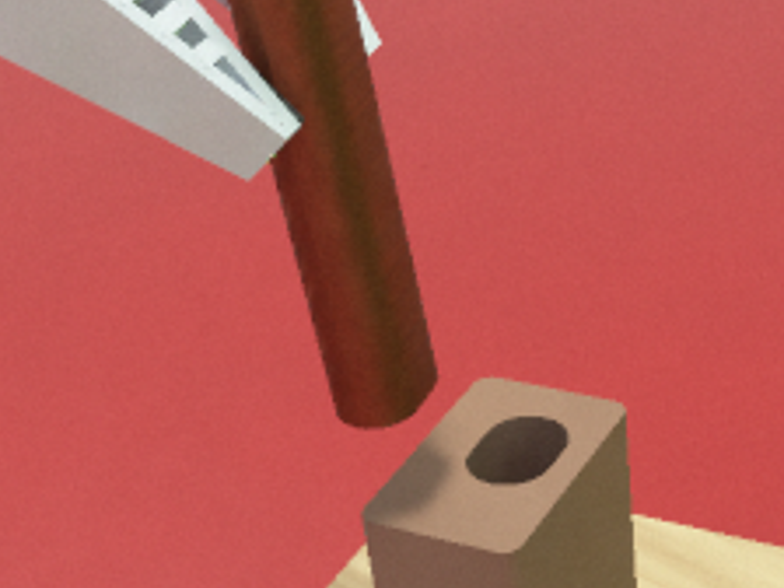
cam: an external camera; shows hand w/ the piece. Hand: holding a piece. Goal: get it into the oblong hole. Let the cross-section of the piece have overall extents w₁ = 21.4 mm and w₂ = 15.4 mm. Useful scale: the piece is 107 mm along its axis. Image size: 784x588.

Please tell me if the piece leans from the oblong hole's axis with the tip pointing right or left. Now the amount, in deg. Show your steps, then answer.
Tip at [389, 398]
50 mm back along its center line: [321, 122]
If it were straight, that would be at [346, 125]
The difference has a component of 24.6 px left
At about 6.47 px/mm, that's 24.6 / 6.47 = 3.8 mm
Its back end leans asin(3.8 / 50) = 4° that way, so its tip points right
So: 4° right

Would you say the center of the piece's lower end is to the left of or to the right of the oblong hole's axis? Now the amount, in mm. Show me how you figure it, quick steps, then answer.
Tip at [389, 398], oblong hole at [517, 449]
Gap along the axis ≈ 16.1 mm
Pushed straight in, it lands at [401, 476]
Its miss has a component of 119.2 px left
Scale that way ≈ 5.65 px/mm
Offset = 119.2 / 5.65 = 21.1 mm
So: 21.1 mm left

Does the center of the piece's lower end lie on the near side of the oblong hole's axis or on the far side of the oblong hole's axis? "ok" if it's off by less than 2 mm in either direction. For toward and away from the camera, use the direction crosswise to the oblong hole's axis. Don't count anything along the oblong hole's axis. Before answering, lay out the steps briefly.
Tip at [389, 398], oblong hole at [517, 449]
Gap along the axis ≈ 16.1 mm
Pushed straight in, it lands at [401, 476]
Its miss has a component of 10.9 px to the near side
Scale that way ≈ 3.23 px/mm
Offset = 10.9 / 3.23 = 3.4 mm
So: near side

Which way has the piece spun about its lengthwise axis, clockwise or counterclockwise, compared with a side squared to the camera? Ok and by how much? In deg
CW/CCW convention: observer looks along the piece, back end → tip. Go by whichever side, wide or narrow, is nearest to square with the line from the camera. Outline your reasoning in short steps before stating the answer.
Across its tip, its midline runs from [354, 397] to [424, 400]
Square to the camera, that would run from [351, 407] to [426, 389]
So it's rolled about 31° clockwise
So: 31° clockwise

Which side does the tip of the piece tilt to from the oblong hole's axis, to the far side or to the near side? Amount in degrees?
3° to the near side

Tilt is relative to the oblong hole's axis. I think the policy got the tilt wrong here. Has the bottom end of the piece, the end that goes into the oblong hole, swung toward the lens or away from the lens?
toward
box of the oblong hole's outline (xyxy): [466, 416, 569, 485]
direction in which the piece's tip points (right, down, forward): [0.16, 0.77, 0.62]
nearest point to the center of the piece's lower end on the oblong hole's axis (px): [509, 372]
